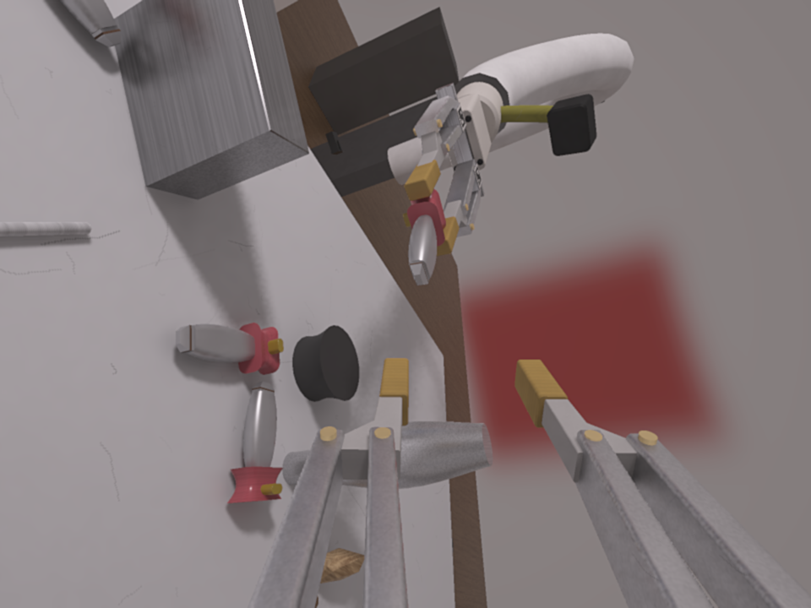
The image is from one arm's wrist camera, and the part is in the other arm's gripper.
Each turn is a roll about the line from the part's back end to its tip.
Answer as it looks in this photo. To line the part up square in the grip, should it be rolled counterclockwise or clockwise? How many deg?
5.7° counterclockwise
